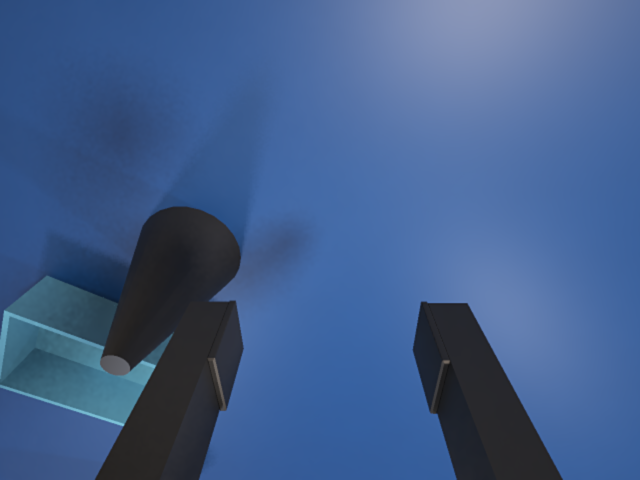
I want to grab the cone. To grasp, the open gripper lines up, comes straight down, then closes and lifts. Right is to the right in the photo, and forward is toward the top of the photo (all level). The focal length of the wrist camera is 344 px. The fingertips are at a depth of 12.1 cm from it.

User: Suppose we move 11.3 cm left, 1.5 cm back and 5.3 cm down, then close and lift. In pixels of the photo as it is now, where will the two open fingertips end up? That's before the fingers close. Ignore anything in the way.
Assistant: [48, 269] and [167, 270]

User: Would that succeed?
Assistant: No.
